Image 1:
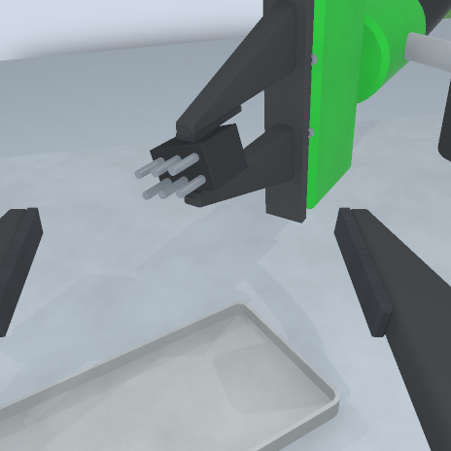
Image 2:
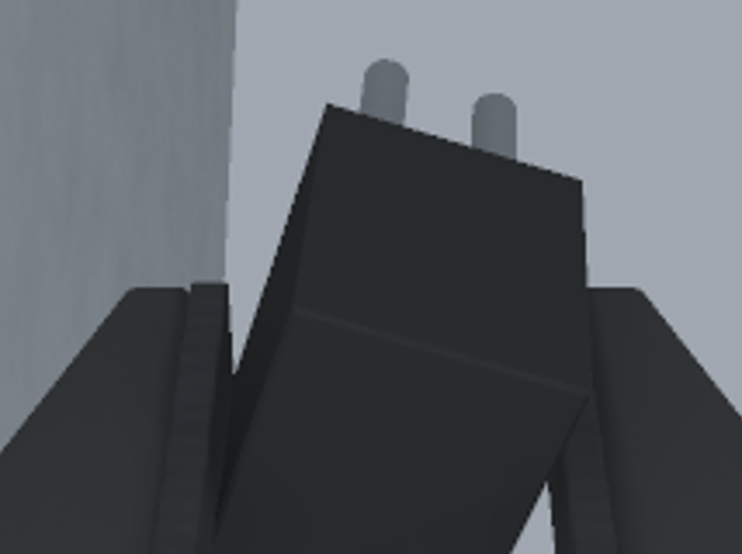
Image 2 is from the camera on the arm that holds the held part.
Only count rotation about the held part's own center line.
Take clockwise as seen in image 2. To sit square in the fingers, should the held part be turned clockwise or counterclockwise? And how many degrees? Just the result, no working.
17 deg counterclockwise

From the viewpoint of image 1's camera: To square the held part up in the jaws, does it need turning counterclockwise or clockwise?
Clockwise

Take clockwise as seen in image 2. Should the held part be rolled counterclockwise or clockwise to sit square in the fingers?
Counterclockwise

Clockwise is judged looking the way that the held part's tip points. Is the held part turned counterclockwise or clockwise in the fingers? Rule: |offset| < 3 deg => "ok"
Clockwise
